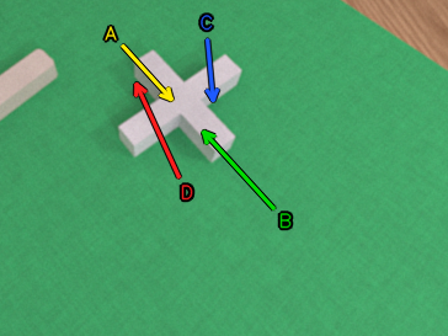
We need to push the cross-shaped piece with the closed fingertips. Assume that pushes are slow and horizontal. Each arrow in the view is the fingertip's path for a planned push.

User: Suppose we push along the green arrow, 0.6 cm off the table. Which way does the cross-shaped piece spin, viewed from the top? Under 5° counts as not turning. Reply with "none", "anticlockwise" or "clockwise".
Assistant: none
